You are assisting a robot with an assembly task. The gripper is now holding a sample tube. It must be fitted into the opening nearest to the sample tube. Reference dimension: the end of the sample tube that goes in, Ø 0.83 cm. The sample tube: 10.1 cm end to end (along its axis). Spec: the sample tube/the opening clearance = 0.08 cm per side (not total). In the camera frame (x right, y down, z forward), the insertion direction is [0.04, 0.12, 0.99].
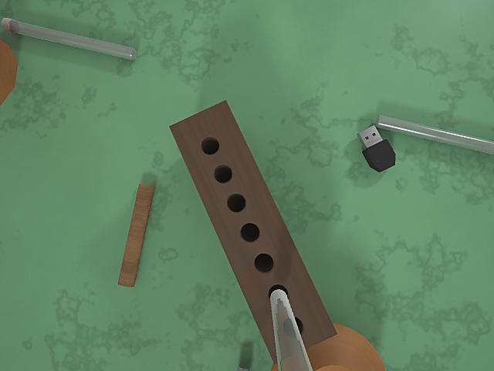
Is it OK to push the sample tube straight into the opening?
Yes. It's lined up and straight, so guide it straight in.
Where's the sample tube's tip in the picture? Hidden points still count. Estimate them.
(278, 297)
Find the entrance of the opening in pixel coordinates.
(278, 294)
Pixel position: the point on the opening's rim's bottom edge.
(278, 305)
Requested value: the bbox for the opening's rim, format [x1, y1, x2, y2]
[268, 284, 288, 305]
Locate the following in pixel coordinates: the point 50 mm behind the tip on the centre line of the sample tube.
(288, 339)
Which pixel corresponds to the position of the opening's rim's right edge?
(288, 295)
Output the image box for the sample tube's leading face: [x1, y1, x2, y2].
[271, 289, 286, 305]
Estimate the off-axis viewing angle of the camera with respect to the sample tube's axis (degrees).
14.4°
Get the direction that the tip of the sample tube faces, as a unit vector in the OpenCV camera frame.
[0.05, 0.12, 0.99]
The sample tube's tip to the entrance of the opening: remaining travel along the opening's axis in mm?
Unclear when looking along the axis: probably 0 to 8 mm. A look from the side would settle it.
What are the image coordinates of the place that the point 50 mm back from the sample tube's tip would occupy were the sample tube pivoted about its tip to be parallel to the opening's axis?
(288, 339)
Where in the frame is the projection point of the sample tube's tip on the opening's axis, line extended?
(279, 297)
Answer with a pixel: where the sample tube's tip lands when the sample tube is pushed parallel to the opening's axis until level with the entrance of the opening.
(278, 295)
